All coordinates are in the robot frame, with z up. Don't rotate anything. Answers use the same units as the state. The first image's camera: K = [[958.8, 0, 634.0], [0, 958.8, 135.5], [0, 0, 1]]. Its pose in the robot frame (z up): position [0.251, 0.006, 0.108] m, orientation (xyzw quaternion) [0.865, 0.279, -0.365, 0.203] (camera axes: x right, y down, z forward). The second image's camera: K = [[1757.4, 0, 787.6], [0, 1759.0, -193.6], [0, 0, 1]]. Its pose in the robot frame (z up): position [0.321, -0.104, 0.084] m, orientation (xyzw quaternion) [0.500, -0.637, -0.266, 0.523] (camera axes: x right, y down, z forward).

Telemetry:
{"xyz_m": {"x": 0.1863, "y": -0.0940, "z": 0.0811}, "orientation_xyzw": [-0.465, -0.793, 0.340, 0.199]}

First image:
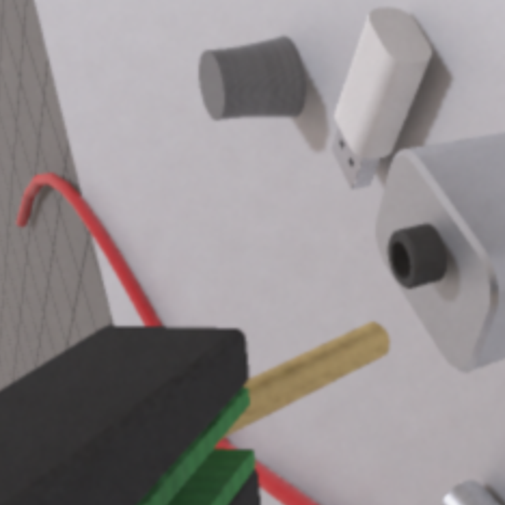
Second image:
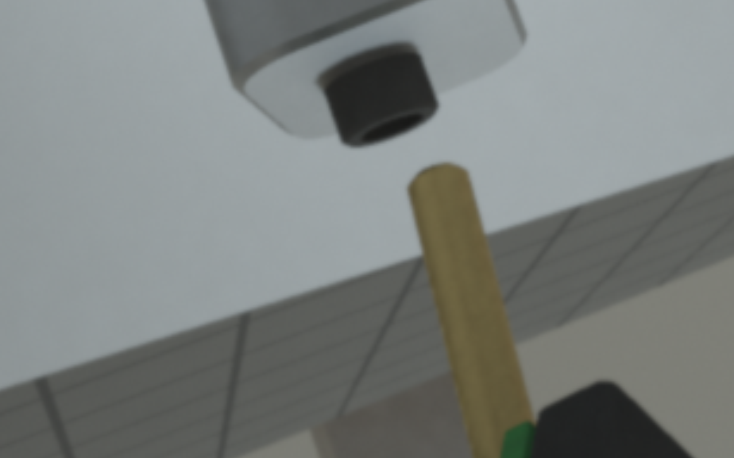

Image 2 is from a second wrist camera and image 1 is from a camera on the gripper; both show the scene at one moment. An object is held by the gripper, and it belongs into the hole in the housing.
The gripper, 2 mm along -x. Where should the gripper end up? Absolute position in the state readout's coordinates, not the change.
{"x": 0.1843, "y": -0.0940, "z": 0.0811}
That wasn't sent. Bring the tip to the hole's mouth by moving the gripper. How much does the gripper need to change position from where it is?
{"x": -0.0094, "y": 0.0027, "z": -0.0069}
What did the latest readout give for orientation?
[-0.465, -0.793, 0.340, 0.199]
